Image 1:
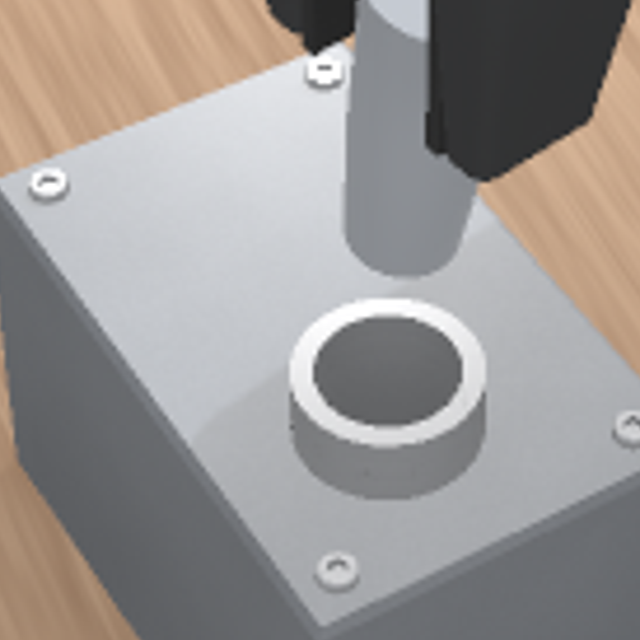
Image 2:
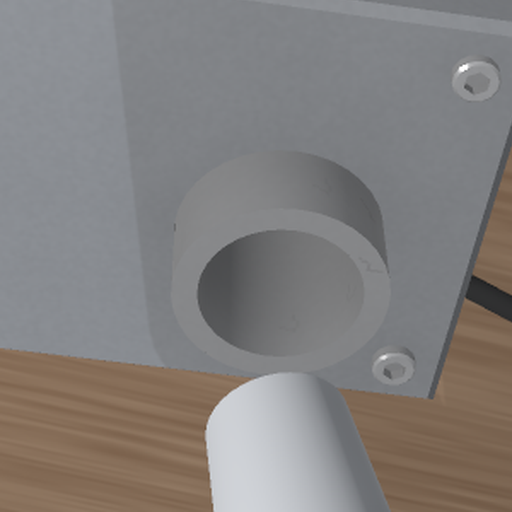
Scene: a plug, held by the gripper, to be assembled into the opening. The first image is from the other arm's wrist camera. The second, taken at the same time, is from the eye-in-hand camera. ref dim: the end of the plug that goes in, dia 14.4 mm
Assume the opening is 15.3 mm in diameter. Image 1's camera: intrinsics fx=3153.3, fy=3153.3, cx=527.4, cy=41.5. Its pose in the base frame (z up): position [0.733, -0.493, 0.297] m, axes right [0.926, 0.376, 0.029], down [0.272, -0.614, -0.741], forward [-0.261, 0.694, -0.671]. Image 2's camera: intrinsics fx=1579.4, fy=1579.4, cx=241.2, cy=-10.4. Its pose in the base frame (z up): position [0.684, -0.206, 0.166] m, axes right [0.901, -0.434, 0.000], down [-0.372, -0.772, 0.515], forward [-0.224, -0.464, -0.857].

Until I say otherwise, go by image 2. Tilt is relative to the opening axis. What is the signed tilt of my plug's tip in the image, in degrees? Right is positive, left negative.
-10°

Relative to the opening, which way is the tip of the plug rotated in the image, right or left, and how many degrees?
Left, 10 degrees

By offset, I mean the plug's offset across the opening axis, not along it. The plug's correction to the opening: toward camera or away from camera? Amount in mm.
Away from camera, 2.5 mm.

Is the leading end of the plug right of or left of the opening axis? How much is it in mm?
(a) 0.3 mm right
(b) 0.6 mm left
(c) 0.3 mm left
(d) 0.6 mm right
b

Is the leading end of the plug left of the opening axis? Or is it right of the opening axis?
left
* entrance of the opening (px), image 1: [388, 370]
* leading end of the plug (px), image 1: [402, 229]
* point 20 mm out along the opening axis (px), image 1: [387, 232]
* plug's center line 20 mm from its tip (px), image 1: [424, 103]
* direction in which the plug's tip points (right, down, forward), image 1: [-0.13, 0.64, 0.76]
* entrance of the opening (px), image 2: [280, 294]
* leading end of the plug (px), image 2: [277, 425]
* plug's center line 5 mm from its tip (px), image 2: [289, 473]
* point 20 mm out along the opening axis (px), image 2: [285, 463]
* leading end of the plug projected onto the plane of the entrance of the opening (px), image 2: [273, 274]
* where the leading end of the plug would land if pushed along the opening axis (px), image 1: [402, 354]

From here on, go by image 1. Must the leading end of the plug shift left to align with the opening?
yes

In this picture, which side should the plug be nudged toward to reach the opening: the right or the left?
It should be nudged toward the left.
